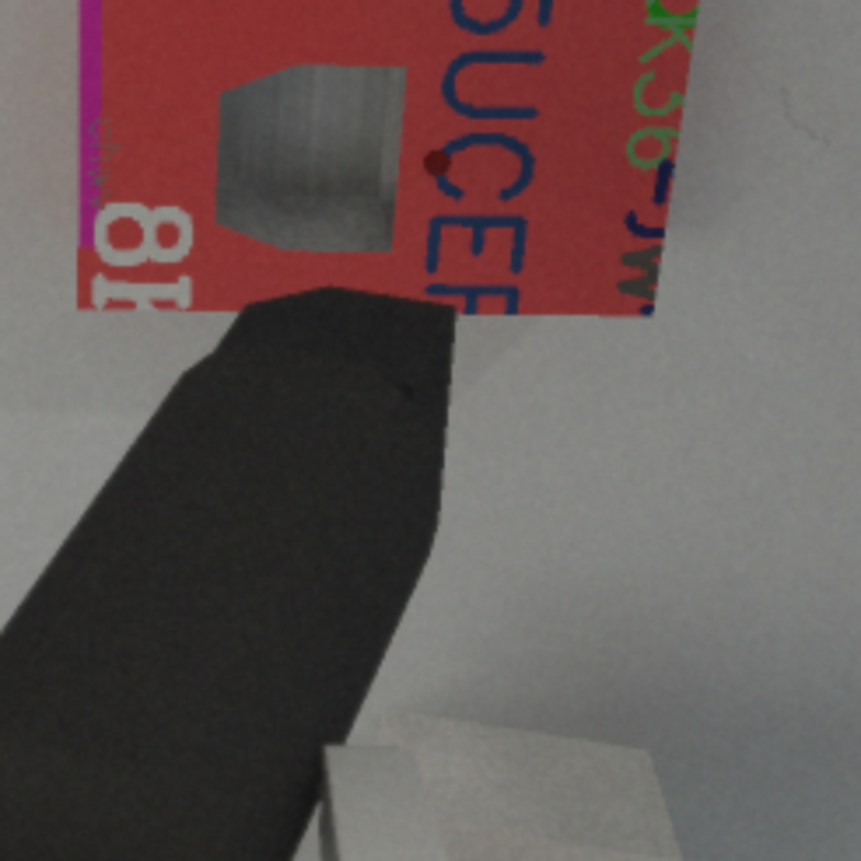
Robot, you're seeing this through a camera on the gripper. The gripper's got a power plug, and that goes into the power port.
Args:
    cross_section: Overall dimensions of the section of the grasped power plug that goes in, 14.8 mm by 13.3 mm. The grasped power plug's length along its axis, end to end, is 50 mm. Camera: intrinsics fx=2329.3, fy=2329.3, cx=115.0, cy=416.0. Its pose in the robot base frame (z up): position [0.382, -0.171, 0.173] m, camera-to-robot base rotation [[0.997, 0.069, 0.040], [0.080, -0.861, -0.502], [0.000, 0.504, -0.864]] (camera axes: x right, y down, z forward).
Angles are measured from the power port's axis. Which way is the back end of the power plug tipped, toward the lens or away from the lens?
Toward the lens
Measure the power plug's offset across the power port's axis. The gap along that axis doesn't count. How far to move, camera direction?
1.4 mm toward the camera.
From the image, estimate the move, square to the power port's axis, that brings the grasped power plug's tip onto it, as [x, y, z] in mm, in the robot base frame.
[-0.2, 1.4, 0.0]
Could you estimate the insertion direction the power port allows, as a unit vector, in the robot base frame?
[0.00, 0.00, -1.00]
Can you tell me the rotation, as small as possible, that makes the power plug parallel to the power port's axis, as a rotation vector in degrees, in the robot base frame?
[-1, 20, 0]
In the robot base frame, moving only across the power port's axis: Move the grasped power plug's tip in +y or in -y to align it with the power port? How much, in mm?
1.4 mm +y
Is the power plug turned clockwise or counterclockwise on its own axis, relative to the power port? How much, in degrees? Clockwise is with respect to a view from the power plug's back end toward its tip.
1° counterclockwise
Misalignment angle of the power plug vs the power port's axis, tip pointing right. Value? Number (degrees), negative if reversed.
20
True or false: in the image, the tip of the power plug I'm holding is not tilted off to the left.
True
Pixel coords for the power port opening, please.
[308, 160]
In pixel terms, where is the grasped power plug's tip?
[345, 392]
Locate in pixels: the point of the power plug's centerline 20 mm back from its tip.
[252, 556]
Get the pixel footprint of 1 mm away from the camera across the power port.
12.2
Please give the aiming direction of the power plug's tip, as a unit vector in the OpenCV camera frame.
[0.34, -0.47, 0.81]
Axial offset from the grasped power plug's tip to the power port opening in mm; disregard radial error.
32.6 mm
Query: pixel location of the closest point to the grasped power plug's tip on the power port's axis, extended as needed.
[345, 372]
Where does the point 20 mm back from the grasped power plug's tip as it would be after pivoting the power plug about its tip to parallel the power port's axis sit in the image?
[376, 570]
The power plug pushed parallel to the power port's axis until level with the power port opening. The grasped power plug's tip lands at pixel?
[308, 177]
